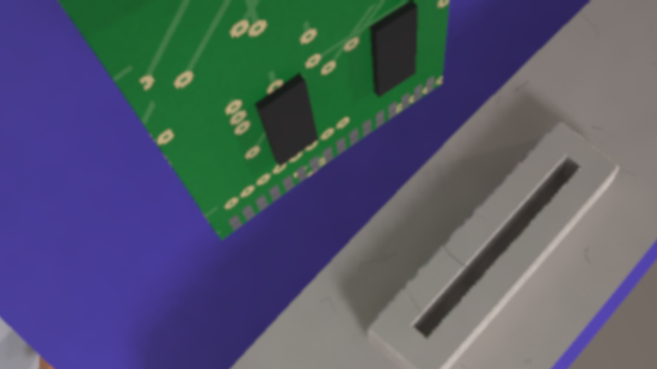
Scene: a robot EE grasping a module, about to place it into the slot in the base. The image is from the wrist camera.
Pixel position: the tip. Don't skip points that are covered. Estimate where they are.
(330, 154)
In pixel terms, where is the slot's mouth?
(501, 240)
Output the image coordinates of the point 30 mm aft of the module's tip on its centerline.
(304, 23)
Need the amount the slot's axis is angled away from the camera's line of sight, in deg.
26 degrees
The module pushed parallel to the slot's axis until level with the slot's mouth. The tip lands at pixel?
(333, 199)
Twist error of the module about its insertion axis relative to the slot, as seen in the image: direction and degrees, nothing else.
clockwise 12°
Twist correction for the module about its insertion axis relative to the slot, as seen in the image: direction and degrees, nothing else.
counterclockwise 12°
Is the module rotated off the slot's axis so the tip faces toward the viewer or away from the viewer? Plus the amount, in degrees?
away, 6 degrees
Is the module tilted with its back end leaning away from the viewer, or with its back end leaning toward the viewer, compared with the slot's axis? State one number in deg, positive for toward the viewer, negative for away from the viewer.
6
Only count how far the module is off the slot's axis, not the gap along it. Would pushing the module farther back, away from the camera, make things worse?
Yes
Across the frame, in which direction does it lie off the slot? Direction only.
left
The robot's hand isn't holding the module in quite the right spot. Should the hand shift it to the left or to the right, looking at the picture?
It should shift it to the right.
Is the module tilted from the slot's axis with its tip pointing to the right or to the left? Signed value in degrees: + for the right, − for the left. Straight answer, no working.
1
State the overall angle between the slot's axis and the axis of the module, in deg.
6 degrees
